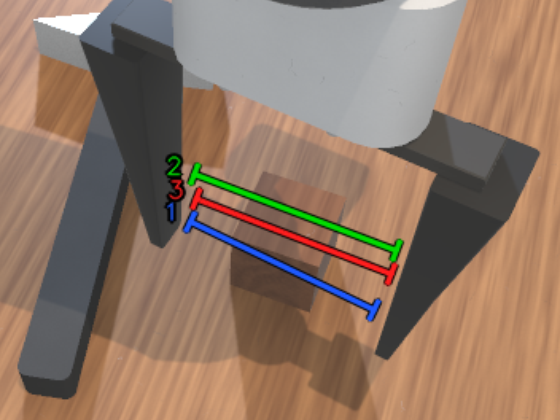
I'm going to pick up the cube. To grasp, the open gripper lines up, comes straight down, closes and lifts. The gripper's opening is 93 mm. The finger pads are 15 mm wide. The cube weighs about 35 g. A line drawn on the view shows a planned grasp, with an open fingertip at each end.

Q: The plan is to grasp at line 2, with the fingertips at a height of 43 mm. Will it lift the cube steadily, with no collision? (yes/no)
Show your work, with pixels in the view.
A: Open fingertips: (194, 174) and (396, 250)
Way in: clear.
Between the pads: nothing. They close 4 mm short of it.
Answer: no
